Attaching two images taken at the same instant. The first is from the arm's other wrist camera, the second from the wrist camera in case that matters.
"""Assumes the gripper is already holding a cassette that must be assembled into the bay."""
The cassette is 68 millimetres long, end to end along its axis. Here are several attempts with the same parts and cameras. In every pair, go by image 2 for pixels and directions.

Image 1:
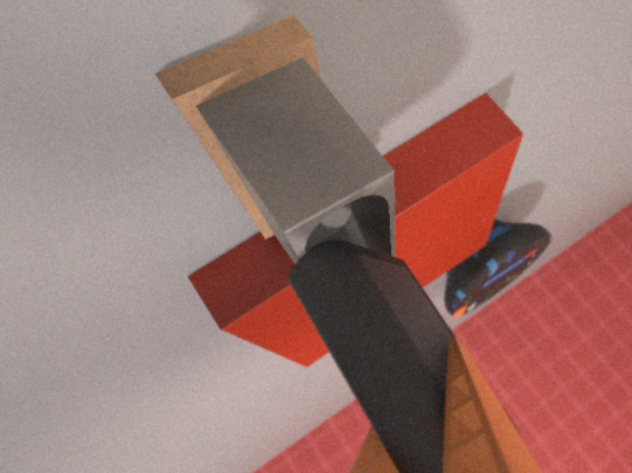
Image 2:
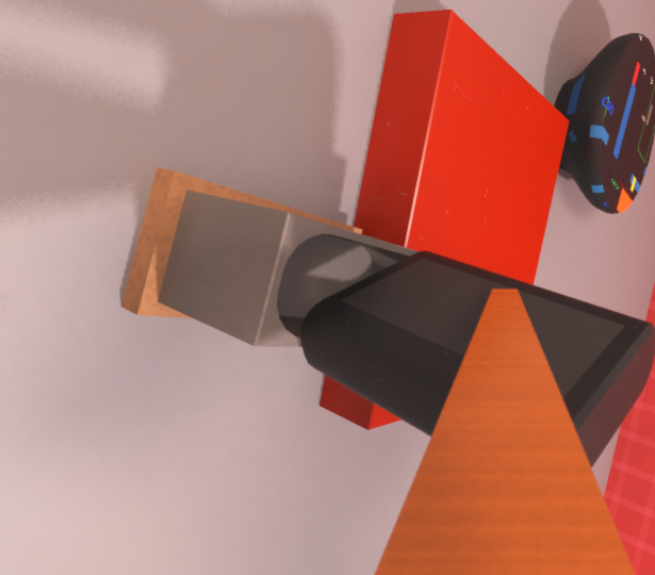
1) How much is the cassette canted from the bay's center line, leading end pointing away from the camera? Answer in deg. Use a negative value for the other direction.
+1

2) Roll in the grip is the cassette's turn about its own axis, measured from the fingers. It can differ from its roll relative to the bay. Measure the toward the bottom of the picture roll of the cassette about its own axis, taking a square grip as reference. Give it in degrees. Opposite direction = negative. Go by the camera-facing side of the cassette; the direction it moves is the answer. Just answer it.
+2

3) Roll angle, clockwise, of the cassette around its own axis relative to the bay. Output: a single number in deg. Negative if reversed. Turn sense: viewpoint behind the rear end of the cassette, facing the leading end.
-33

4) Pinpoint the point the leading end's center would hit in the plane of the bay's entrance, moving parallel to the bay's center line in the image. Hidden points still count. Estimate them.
[372, 303]

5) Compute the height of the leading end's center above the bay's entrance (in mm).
2 mm

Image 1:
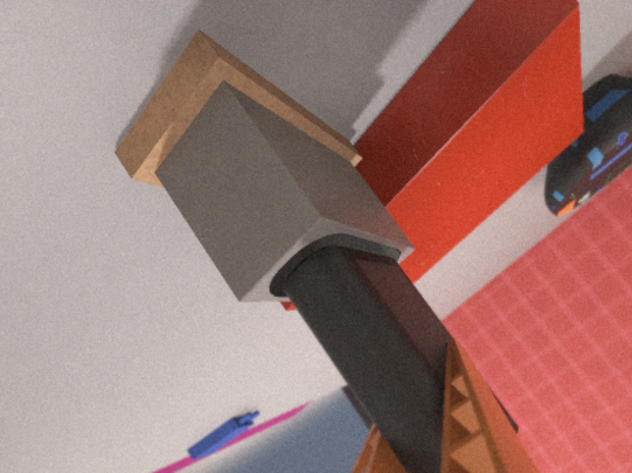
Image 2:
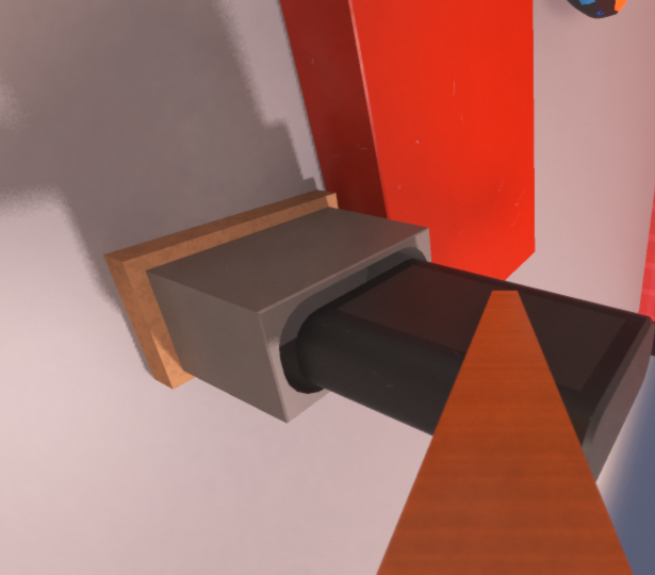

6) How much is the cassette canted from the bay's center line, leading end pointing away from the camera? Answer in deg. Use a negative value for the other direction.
0

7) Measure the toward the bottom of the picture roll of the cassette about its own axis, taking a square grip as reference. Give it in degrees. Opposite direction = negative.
0

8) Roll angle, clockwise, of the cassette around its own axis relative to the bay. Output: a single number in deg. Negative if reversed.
0

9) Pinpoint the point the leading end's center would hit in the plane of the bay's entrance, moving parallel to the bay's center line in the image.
[367, 313]

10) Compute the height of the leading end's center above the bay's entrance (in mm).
0 mm
